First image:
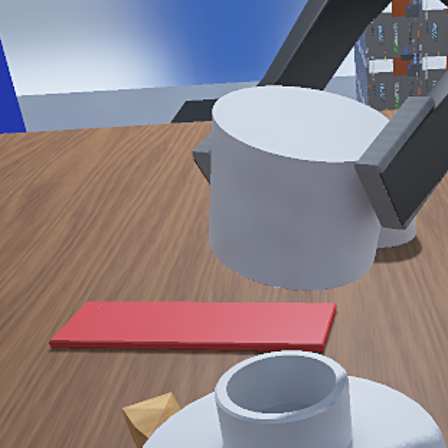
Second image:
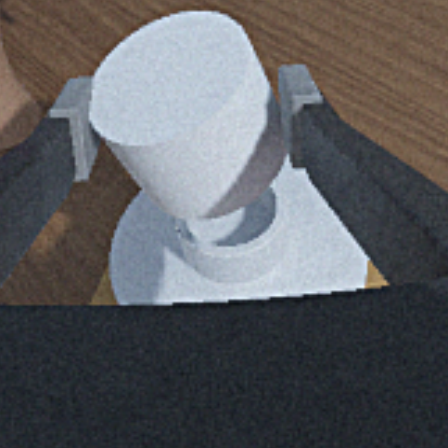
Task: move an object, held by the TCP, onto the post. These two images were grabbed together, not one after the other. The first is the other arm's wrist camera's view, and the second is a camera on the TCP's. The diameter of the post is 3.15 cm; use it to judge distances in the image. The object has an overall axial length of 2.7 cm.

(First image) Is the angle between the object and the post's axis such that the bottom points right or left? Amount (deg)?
left, 11°
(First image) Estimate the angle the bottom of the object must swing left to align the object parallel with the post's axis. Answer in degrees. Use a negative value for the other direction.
-11
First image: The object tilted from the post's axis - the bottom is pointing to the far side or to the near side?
far side
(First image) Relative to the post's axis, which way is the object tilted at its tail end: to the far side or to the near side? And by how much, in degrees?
near side, 10°
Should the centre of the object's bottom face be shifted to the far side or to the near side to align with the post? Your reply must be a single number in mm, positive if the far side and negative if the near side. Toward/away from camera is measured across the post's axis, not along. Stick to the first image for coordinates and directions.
-4.6
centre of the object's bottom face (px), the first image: [293, 244]
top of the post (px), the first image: [281, 382]
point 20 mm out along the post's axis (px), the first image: [272, 305]
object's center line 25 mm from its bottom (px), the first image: [305, 132]
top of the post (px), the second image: [230, 206]
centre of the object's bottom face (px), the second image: [214, 153]
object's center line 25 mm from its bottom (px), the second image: [170, 81]
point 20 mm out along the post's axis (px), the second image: [221, 159]
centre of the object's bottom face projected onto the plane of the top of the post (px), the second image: [228, 229]
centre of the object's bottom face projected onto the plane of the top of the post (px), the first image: [305, 369]
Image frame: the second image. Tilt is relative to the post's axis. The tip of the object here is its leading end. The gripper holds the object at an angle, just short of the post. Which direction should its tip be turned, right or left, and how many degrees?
Left, 14 degrees
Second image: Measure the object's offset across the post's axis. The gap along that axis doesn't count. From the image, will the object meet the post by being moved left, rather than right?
No
